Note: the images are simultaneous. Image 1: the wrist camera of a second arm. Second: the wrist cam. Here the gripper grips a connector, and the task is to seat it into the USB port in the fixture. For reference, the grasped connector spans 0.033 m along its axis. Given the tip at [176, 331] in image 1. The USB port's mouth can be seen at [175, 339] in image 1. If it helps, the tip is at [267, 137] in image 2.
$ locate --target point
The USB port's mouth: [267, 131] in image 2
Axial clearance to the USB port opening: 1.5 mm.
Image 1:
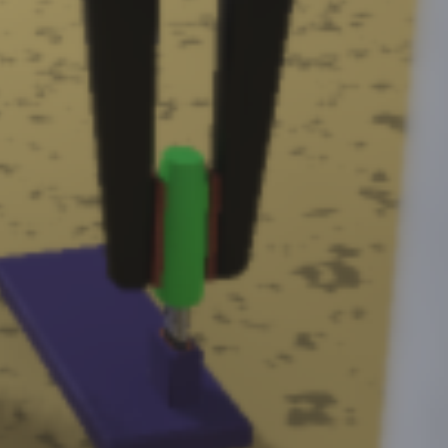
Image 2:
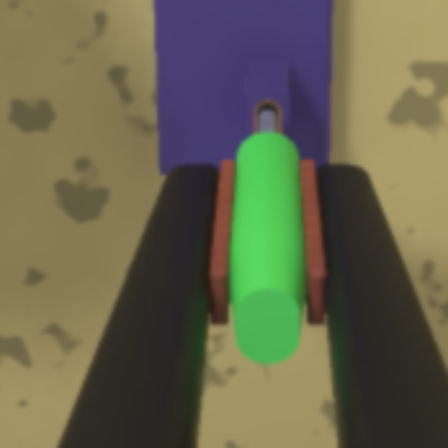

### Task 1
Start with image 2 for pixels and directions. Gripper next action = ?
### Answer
It's lined up and straight, so slide it straight in.
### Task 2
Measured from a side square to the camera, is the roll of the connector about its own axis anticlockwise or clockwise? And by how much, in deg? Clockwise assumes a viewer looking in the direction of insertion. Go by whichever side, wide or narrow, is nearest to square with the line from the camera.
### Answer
0 degrees
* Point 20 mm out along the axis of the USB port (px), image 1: [179, 234]
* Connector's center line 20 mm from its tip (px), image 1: [180, 226]
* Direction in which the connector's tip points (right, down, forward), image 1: [0.01, 0.89, 0.45]
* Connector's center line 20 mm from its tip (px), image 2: [267, 235]
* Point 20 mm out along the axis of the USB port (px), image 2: [267, 226]
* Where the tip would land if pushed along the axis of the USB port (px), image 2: [267, 131]
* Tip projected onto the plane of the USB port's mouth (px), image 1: [175, 339]
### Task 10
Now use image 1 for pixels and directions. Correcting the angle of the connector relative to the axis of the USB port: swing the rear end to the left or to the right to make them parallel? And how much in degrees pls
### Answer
0 degrees
